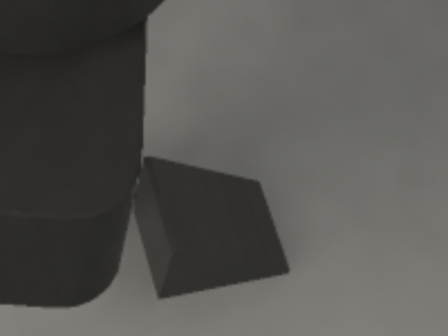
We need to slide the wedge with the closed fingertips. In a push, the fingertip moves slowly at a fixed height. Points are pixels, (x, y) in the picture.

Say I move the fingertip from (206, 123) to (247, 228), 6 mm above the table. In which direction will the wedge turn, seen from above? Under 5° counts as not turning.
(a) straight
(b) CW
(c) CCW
b
